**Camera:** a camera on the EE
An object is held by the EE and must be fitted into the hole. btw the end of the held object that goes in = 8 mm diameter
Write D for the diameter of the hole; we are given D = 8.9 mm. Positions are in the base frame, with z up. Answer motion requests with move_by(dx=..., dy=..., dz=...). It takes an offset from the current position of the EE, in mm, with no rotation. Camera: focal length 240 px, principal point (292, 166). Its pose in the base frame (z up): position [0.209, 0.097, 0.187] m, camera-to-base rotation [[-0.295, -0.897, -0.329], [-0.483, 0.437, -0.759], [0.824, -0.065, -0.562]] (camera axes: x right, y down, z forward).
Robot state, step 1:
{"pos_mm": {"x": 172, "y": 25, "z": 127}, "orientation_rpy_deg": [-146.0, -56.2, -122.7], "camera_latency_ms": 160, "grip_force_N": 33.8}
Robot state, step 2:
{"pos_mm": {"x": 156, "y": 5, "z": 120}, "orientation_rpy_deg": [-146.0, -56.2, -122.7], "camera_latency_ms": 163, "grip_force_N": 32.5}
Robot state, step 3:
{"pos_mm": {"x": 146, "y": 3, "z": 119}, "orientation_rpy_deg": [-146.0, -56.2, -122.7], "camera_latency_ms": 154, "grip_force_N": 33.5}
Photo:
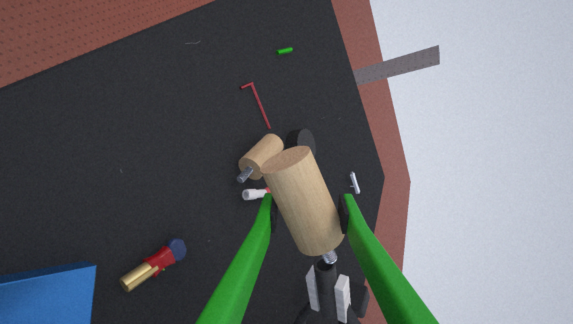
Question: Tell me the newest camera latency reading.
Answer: 154 ms
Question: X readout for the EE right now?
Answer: 146 mm
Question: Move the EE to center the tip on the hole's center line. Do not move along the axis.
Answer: move_by(dx=1, dy=2, dz=-4)
